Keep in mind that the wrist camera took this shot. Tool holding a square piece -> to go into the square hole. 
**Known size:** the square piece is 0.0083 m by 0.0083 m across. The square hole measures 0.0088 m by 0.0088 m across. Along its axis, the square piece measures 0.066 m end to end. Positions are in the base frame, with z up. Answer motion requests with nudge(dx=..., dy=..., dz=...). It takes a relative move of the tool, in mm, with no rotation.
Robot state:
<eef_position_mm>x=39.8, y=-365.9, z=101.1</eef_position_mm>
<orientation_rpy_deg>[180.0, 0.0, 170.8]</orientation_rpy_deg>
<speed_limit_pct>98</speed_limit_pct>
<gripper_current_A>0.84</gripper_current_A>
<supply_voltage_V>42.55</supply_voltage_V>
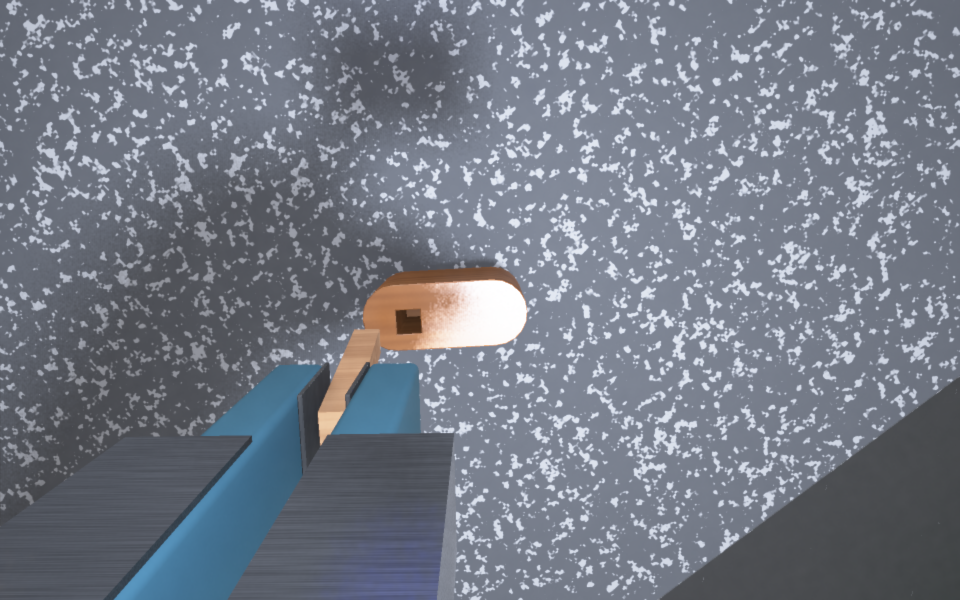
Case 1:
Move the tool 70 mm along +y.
nudge(dx=0.0, dy=70.0, dz=0.0)
